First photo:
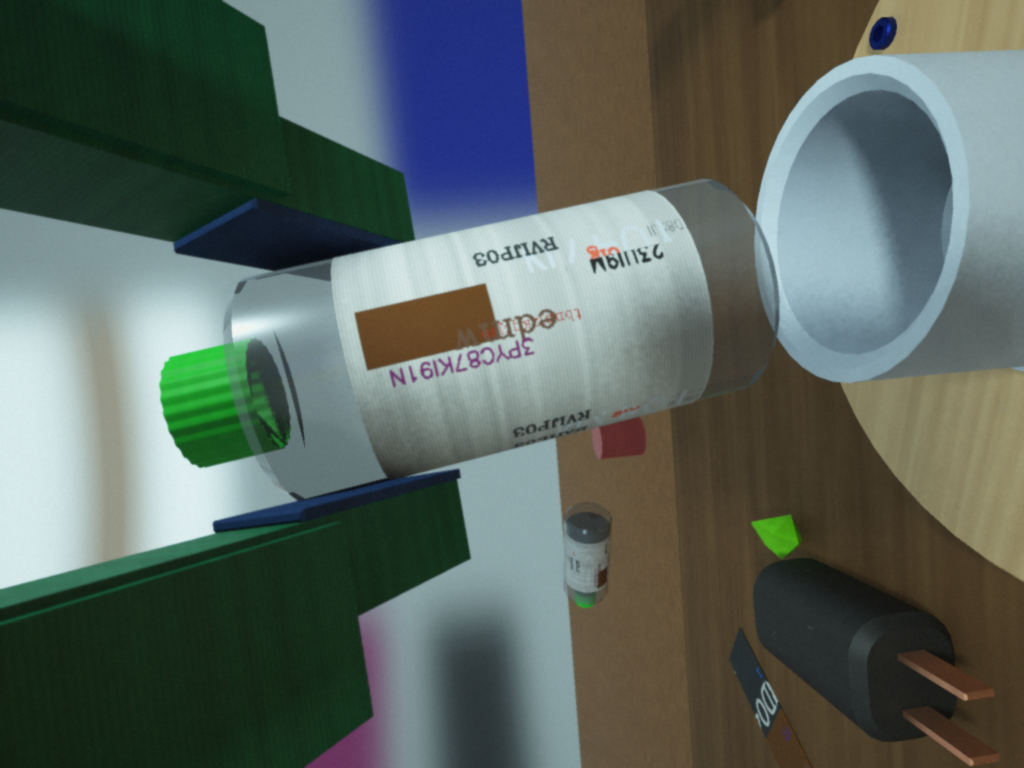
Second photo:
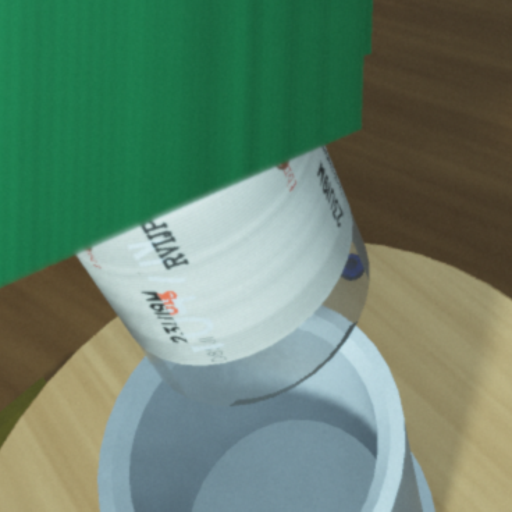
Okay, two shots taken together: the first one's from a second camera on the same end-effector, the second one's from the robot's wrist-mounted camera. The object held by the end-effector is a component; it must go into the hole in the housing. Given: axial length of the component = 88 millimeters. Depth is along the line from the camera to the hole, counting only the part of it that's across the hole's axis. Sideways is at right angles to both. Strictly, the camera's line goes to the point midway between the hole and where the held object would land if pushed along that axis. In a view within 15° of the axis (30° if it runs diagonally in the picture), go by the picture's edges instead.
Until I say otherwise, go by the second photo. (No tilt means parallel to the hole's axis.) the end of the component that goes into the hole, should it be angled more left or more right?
left
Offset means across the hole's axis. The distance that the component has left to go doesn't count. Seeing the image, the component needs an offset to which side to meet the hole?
The left
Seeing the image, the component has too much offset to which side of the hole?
The right
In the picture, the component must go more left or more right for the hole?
More left
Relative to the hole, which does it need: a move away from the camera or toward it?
toward
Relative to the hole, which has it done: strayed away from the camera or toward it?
away
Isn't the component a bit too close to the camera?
No
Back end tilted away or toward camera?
away
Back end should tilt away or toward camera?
toward
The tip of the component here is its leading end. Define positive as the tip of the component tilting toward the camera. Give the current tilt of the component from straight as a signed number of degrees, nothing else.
7
